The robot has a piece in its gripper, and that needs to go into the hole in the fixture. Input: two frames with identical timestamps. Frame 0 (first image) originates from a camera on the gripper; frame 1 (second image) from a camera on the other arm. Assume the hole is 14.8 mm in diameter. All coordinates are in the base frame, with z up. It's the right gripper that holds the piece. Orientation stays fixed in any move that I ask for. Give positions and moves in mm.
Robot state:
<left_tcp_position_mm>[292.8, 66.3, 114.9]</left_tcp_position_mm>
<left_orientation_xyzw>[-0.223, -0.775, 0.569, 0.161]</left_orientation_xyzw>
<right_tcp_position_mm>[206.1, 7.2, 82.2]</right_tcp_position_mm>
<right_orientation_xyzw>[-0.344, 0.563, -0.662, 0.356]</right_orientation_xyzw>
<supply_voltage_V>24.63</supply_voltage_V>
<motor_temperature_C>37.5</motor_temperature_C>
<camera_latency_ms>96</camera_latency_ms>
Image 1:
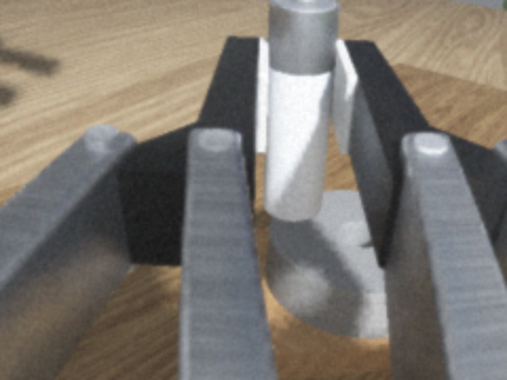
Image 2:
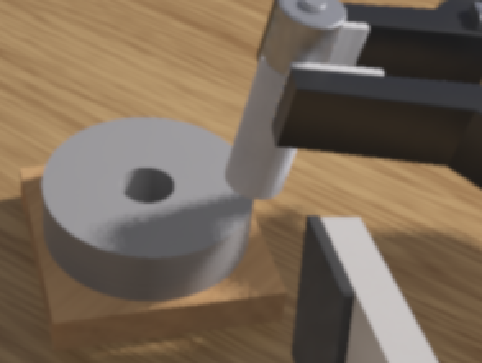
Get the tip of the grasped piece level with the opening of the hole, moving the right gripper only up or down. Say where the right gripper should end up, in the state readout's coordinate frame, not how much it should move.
[206.1, 7.2, 60.0]
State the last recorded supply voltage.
24.63 V
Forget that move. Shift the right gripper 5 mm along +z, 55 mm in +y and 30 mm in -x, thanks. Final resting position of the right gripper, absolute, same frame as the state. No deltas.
[176.1, 62.2, 87.2]
